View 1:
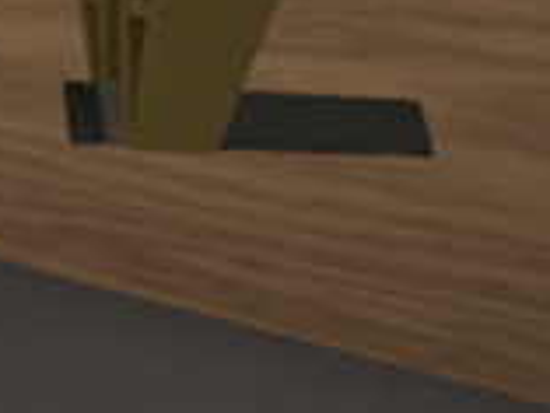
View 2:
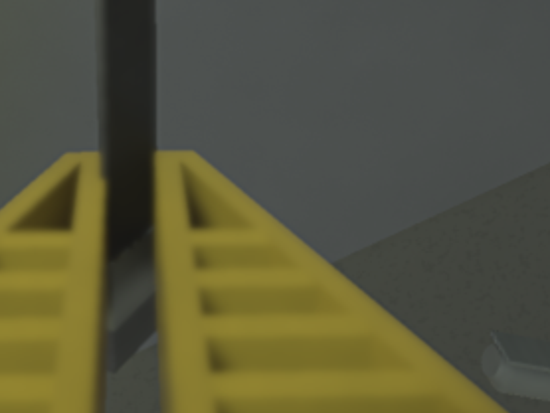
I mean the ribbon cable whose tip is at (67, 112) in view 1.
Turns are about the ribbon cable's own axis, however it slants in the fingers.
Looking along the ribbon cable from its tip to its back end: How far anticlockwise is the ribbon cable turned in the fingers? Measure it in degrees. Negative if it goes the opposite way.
32
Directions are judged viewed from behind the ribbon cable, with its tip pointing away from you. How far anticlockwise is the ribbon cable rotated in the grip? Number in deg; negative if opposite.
-32
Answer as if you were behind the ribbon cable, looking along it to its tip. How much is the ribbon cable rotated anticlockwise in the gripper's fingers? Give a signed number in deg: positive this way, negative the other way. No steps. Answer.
-32
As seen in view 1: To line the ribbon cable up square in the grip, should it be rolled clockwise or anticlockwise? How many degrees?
clockwise, 32°
